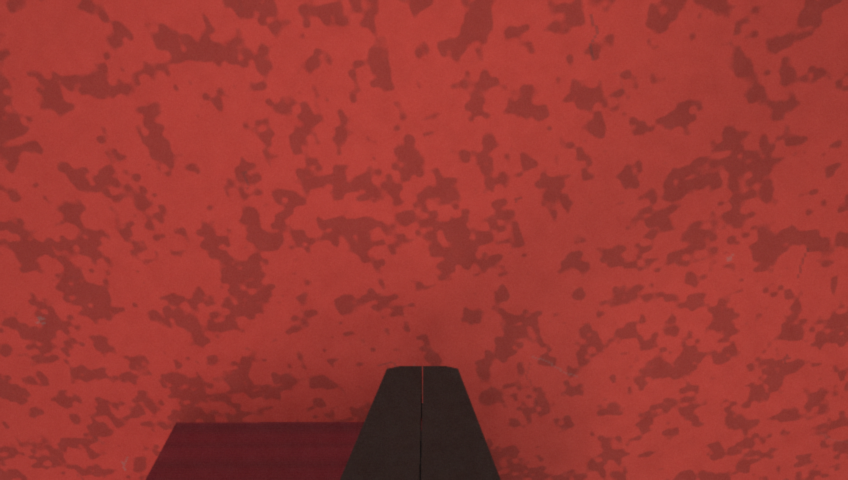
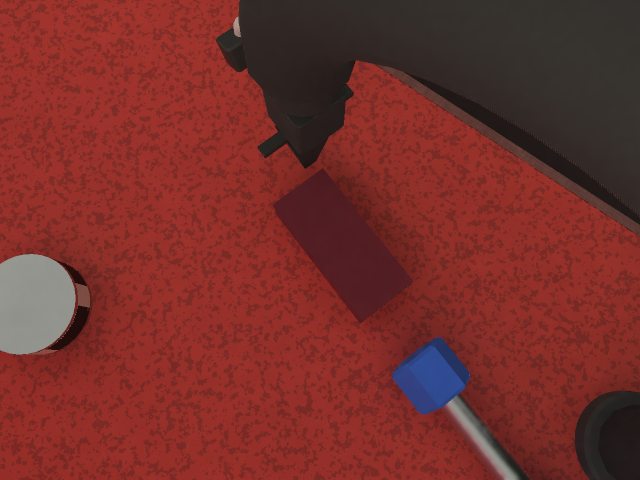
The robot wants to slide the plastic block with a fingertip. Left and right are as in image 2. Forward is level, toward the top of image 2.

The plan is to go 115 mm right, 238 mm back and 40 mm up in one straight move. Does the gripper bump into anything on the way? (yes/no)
yes
